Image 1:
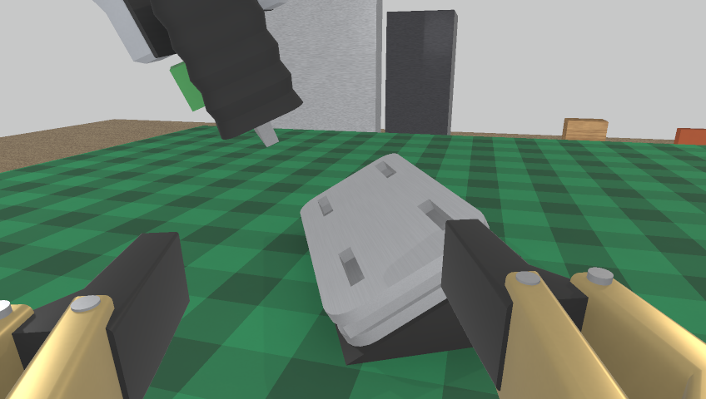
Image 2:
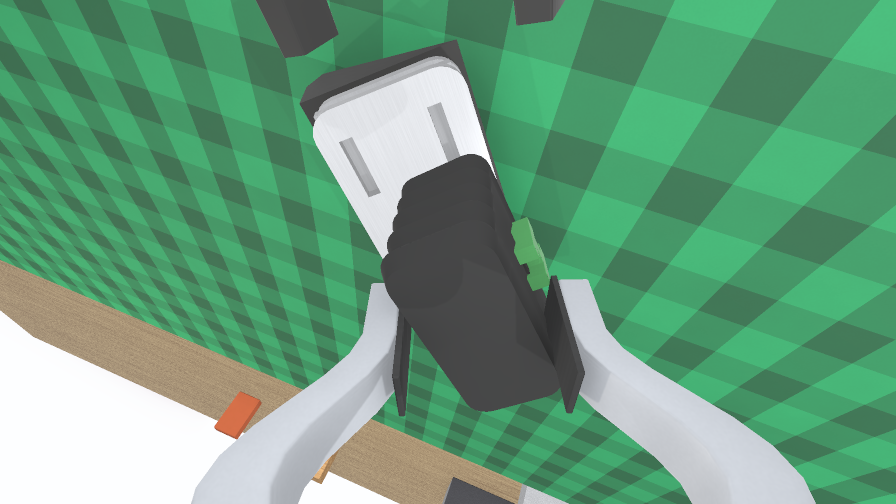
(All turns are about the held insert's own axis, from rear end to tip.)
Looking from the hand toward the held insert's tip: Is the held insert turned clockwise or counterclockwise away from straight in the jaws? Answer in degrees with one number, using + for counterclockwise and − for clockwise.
+25
